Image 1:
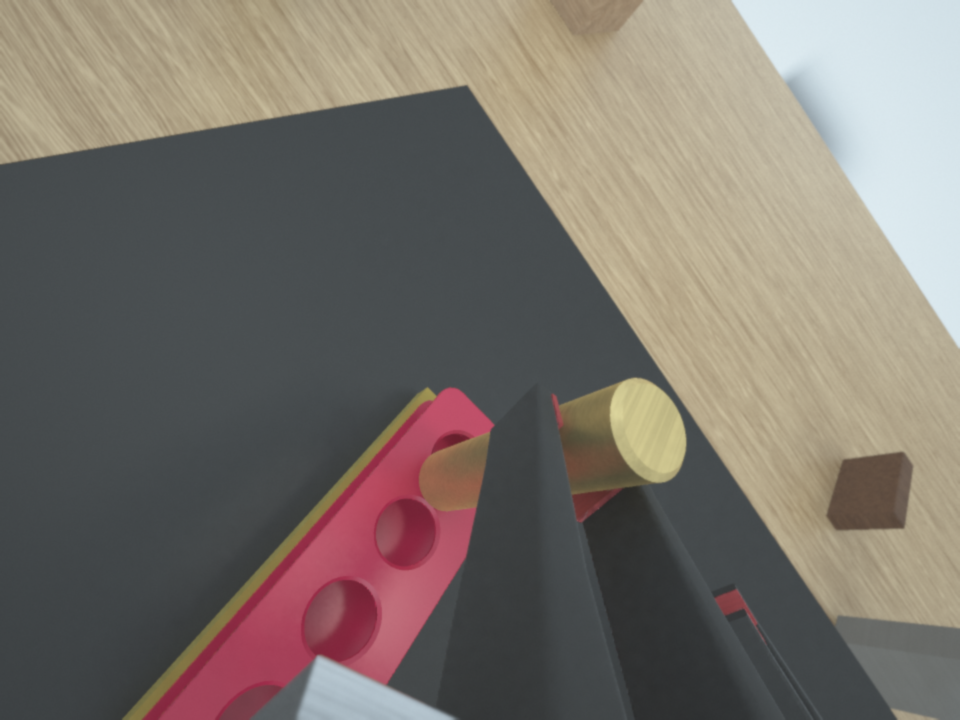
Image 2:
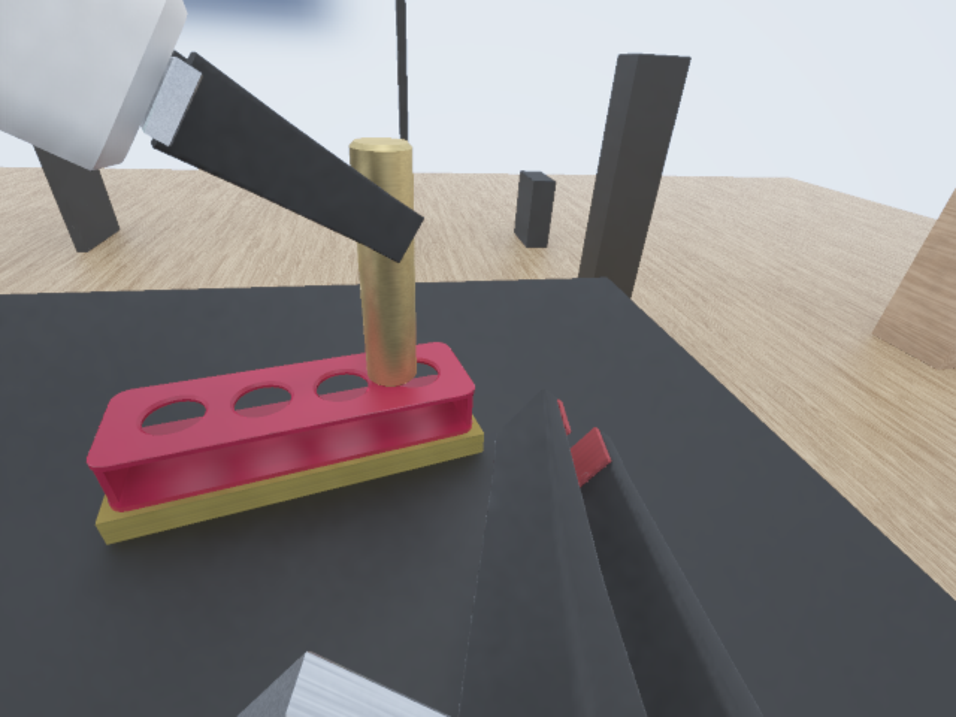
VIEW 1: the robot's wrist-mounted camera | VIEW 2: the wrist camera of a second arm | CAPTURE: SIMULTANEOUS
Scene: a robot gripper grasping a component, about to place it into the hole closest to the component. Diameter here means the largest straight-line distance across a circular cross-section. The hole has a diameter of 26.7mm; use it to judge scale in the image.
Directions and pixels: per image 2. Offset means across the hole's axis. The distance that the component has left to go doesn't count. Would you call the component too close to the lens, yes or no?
Yes
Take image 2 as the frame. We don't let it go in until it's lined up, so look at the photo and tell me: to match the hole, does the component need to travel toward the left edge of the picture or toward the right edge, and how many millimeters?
Toward the right edge, 12 mm
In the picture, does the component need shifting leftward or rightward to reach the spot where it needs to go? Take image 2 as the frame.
It needs shifting rightward.
